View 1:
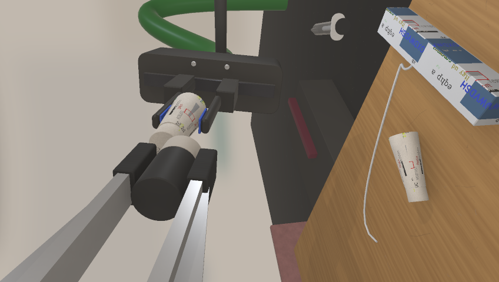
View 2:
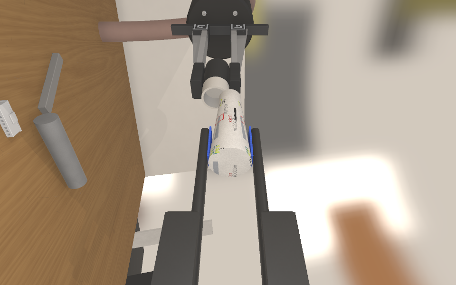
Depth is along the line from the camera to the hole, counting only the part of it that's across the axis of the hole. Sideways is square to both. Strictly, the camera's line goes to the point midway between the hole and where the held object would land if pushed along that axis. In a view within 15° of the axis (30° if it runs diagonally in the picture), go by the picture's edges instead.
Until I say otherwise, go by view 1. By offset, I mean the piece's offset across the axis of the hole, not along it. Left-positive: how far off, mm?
11.3 mm
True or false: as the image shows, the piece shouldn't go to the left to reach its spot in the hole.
True
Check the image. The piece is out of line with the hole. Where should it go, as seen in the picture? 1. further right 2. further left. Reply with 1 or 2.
1
